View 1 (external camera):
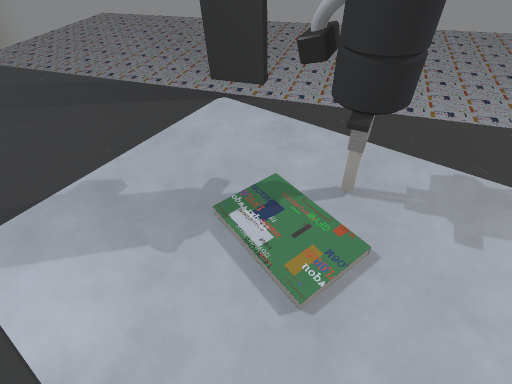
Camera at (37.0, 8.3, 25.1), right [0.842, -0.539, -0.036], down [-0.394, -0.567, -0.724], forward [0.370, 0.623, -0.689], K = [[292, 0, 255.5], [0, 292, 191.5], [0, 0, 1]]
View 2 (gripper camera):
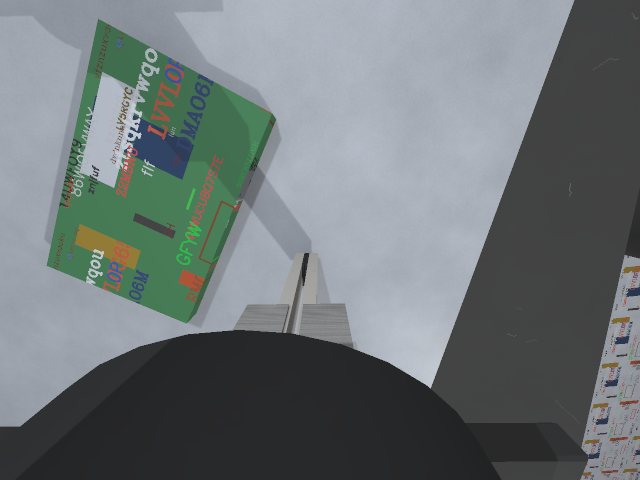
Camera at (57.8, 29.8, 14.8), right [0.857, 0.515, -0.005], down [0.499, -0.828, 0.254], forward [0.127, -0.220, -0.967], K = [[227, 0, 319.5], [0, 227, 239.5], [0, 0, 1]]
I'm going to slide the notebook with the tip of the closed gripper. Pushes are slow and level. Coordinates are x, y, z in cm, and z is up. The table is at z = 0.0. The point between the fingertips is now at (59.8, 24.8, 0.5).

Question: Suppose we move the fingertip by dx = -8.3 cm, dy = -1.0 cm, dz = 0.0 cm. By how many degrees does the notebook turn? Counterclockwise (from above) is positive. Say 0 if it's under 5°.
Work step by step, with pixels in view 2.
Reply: The push goes from (307, 262) to (184, 210).
In view 2, it goes mostly left.
The center of mass is at (157, 195).
The push's line passes through the center of mass.
Pushing left, through the center of mass, slides it with almost no turn.
Answer: 0

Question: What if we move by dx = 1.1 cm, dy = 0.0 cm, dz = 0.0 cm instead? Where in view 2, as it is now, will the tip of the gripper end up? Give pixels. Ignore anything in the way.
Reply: (321, 270)

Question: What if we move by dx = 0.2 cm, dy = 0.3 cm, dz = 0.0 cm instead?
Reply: (312, 259)
